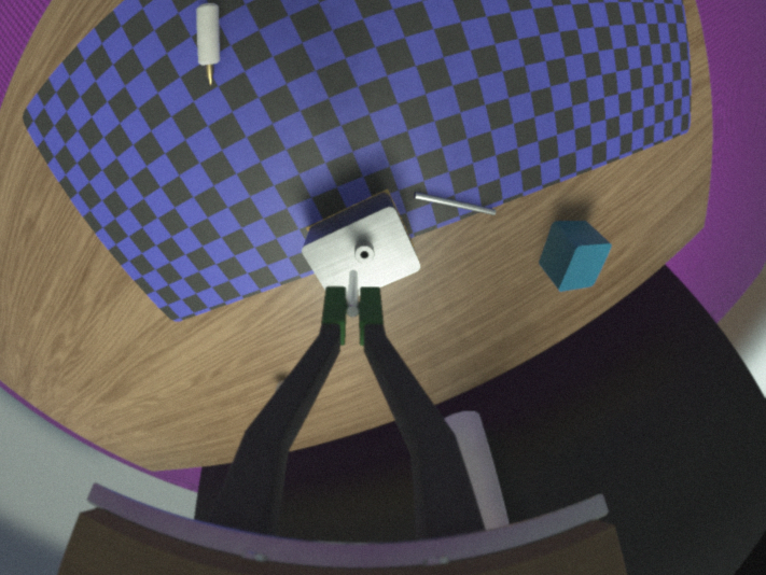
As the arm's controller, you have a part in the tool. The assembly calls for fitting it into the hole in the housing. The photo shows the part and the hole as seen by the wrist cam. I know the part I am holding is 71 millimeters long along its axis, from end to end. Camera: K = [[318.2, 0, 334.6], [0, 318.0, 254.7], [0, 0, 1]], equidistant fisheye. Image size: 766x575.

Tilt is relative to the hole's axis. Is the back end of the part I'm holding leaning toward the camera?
Yes.
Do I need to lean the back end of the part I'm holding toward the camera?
No.
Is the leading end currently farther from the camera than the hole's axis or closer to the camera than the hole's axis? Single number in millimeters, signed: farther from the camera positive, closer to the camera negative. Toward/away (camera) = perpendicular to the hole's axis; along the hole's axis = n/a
7.1
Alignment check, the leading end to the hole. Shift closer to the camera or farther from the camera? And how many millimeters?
closer, 7.1 mm
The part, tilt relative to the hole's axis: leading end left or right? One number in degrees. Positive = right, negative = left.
-1
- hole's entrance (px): [364, 254]
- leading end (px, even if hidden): [353, 273]
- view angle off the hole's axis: 26°
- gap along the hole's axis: 10.3 mm
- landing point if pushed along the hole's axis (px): [353, 265]
